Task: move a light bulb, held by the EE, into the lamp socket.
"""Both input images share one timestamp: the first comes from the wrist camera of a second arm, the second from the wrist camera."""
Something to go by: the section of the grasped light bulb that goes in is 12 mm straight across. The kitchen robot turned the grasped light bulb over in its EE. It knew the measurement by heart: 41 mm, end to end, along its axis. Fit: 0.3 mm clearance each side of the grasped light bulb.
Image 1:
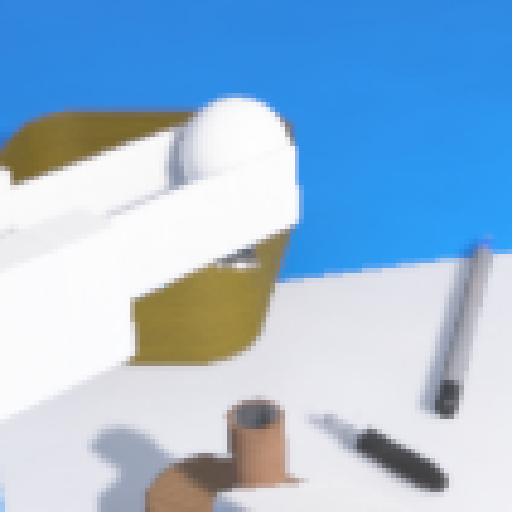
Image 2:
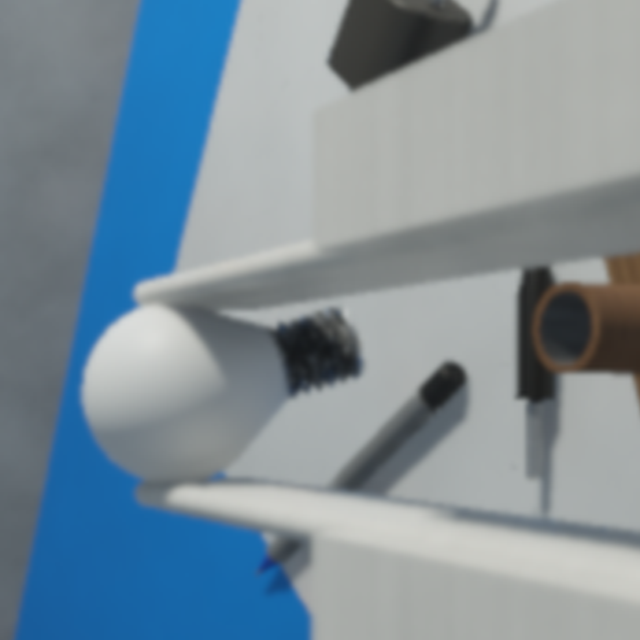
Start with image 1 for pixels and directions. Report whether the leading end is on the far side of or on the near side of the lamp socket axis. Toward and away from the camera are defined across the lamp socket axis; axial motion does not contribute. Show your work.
Image 1: leading end at (235, 265), lamp socket at (255, 414)
Image 2: leading end at (350, 340), lamp socket at (565, 327)
Let g be the gap along the axis, d the offset away from image 1's camera, and s the offset to the right in image 1
s ≈ -2.5 mm
In image 1 it looks 36.3 mm out along the axis: 0.83 g + 0.56 d = 36.3
In image 2 it looks 3.1 mm across the axis (down is positive): 0.81 d - 0.58 s = 3.1
Solving: g = 42.4 mm, d = 2.0 mm
=> Far side
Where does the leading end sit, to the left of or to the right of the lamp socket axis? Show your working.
Leading end at (235, 265), lamp socket at (255, 414)
Gap along the axis ≈ 42.3 mm
Pushed straight in, it lands at (245, 411)
Its miss has a component of 9.6 px left
Scale that way ≈ 3.86 px/mm
Offset = 9.6 / 3.86 = 2.5 mm
=> Left
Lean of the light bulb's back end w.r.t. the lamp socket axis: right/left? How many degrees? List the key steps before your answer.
Leading end at (235, 265)
30 mm back along its center line: (235, 142)
If it were straight, that would be at (228, 151)
The difference has a component of 7.1 px right
At about 4.13 px/mm, that's 7.1 / 4.13 = 1.7 mm
Its back end leans asin(1.7 / 30) = 3° that way, so its leading end points left
=> Right, 3°
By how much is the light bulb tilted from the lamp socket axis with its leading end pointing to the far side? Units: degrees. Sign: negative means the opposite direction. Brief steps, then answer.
If it were straight, the light bulb would be seen about 63° from end-on
It's seen about 88° from end-on
Its back end leans 88 - 63 = 25° to the far side, so its leading end points to the near side
=> -25
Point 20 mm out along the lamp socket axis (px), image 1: (251, 347)
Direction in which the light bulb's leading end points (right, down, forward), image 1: [0.01, 1.00, -0.03]
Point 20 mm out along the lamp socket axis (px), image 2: (468, 324)
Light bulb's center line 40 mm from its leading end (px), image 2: (93, 418)
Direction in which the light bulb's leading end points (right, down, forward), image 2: [0.95, -0.29, 0.10]
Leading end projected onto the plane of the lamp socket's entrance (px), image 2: (567, 346)
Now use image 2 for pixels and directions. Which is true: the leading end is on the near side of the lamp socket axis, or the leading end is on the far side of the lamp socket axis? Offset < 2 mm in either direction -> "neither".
neither
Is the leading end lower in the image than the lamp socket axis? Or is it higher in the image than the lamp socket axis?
Lower
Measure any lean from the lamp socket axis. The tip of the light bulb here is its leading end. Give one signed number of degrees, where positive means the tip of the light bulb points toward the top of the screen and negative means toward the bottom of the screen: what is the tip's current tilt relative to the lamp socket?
18
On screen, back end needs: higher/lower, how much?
Higher, 18°
